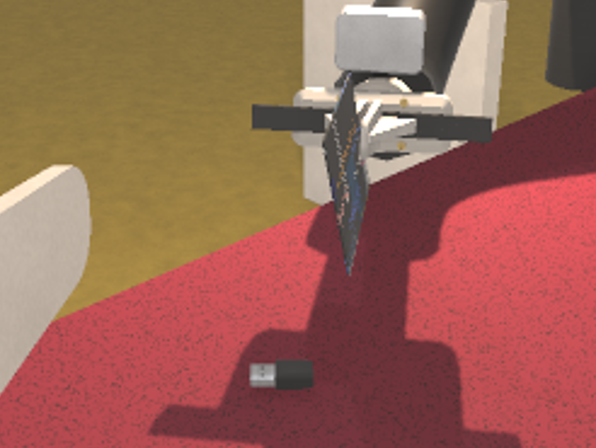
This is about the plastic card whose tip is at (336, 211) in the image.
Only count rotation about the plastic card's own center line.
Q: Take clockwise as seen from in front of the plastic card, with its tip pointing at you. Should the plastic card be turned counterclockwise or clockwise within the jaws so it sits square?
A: clockwise
